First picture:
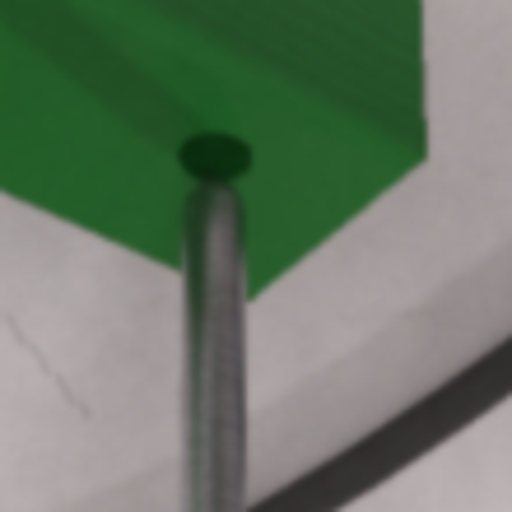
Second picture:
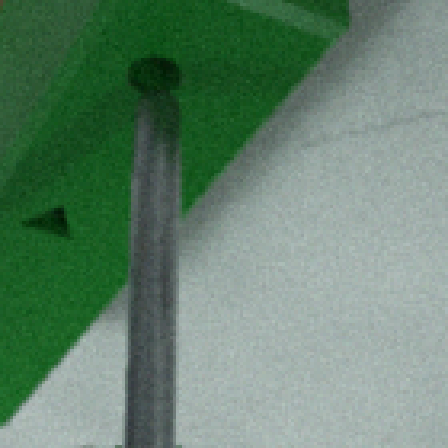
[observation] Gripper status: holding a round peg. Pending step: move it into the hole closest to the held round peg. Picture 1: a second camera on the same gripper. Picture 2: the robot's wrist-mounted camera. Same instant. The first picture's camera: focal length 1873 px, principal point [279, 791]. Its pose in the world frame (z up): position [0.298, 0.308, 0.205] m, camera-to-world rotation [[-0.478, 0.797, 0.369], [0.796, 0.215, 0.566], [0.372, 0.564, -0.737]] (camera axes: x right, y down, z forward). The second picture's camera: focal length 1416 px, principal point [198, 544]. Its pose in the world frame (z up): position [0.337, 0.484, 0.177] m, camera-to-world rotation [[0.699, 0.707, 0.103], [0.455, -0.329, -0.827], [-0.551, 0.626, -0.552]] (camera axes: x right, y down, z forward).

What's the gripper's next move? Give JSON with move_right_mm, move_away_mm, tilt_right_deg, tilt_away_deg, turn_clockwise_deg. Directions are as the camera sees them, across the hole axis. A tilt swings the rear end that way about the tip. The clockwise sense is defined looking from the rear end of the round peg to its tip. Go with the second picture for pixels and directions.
{"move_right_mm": -0.4, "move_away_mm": 0.0, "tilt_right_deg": 0, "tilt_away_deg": 0, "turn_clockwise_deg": 0}
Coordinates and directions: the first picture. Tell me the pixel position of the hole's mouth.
[214, 159]
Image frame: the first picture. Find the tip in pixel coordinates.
[214, 186]
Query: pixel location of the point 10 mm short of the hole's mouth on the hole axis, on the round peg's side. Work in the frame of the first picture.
[213, 265]
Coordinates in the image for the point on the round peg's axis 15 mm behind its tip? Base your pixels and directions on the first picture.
[213, 350]
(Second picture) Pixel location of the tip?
[158, 94]
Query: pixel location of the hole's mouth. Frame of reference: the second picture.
[155, 76]
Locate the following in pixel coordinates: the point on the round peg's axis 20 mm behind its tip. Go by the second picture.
[154, 258]
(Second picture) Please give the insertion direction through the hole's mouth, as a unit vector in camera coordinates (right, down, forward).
[0.01, -0.93, 0.37]
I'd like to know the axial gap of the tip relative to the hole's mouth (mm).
2.3
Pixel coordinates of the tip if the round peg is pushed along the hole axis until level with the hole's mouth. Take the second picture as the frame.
[158, 76]
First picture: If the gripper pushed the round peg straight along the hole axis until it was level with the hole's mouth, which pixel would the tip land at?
[214, 162]
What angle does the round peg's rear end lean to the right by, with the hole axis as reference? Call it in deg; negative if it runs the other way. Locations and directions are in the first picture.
0.4
